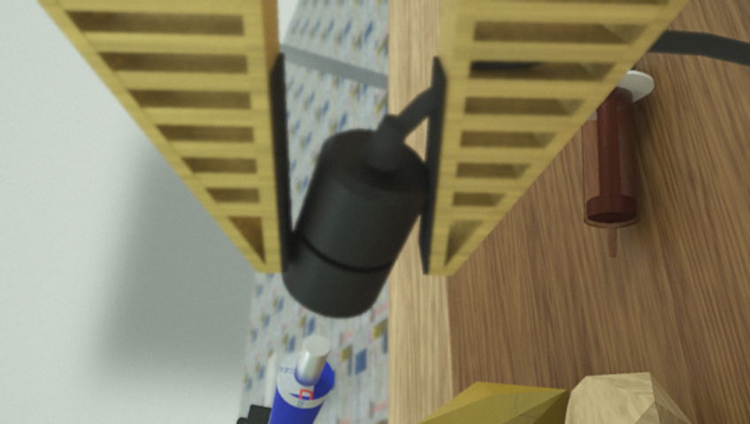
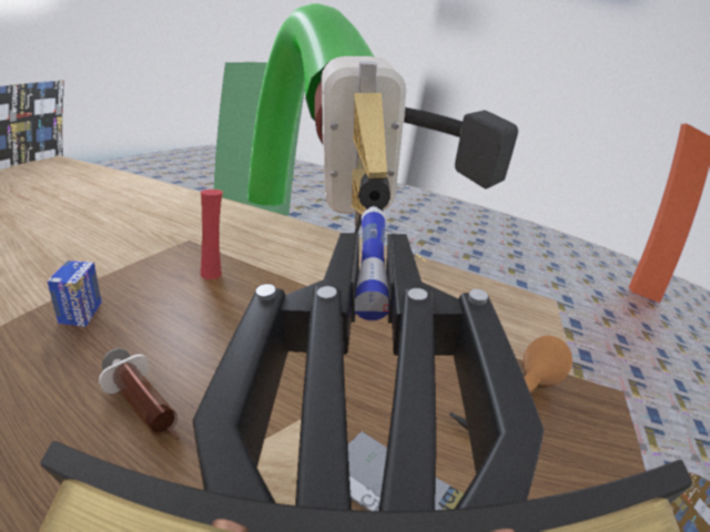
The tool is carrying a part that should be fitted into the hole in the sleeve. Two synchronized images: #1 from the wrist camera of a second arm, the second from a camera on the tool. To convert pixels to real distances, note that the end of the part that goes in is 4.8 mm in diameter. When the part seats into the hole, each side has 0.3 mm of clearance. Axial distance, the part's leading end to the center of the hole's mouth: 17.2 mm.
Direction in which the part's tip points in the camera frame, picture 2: [0.05, -0.51, 0.86]
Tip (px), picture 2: [373, 211]
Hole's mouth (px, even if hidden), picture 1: [330, 278]

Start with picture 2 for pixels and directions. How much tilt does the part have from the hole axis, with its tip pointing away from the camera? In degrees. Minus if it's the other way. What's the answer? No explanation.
-3
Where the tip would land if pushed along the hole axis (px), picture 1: [345, 280]
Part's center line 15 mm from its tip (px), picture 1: [300, 392]
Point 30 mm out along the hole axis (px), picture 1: [286, 383]
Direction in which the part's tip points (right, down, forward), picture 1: [0.26, -0.74, -0.61]
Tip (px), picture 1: [317, 345]
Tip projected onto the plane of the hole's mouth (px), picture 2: [374, 200]
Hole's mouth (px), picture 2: [374, 195]
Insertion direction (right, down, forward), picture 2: [0.06, -0.46, 0.88]

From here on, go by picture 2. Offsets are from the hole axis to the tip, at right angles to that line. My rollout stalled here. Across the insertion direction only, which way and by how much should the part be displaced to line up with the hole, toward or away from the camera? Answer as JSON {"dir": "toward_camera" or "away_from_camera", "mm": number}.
{"dir": "toward_camera", "mm": 2.4}
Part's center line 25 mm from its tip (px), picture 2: [373, 235]
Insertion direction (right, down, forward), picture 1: [0.31, -0.73, -0.61]
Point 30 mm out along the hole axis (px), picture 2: [374, 216]

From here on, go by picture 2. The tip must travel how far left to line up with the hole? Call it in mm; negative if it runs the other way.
-0.2

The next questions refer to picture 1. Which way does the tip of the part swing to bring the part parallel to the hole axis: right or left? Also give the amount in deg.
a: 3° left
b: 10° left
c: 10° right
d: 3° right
d
